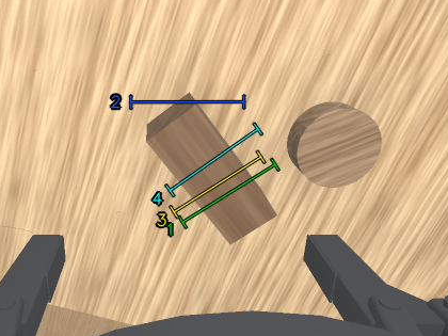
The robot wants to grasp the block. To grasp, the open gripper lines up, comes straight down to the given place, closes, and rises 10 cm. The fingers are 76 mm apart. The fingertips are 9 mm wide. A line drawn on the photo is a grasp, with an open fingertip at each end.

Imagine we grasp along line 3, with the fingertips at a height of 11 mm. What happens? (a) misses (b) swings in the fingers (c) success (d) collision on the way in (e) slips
c
